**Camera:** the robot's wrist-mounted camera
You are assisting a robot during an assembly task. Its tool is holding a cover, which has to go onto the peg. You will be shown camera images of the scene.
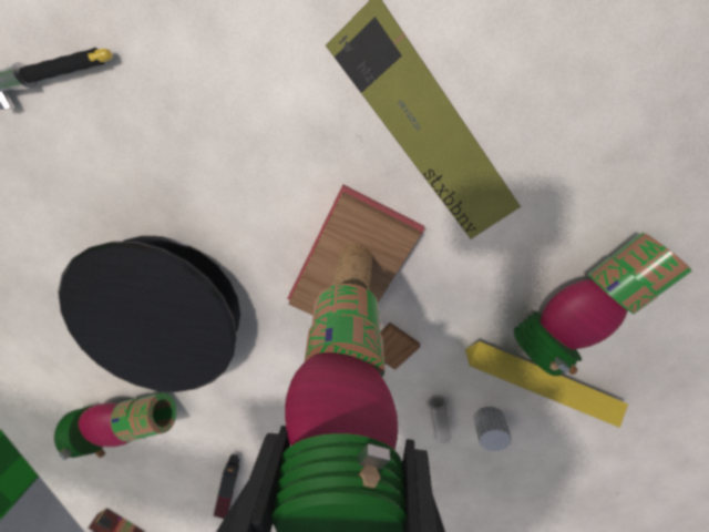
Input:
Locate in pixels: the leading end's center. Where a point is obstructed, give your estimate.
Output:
(346, 307)
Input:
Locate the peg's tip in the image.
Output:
(349, 293)
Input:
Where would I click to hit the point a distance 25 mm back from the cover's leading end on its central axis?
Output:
(344, 363)
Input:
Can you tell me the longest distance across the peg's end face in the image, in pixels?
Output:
39
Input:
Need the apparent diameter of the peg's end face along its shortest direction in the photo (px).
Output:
33
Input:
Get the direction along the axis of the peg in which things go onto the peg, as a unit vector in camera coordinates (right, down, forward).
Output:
[0.09, -0.45, 0.89]
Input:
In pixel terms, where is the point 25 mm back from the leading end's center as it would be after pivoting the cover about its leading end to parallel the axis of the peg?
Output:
(337, 353)
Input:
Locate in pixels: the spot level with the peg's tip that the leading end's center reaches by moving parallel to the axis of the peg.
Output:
(349, 293)
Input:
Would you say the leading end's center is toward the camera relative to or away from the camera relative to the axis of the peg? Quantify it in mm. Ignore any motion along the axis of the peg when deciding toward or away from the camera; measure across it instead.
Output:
0 mm
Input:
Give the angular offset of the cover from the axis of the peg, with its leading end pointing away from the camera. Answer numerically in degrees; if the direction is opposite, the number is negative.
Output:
-9
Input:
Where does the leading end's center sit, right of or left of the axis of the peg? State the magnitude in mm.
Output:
0 mm
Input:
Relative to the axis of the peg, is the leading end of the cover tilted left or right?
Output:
left
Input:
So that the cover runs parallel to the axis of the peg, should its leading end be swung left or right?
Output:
right
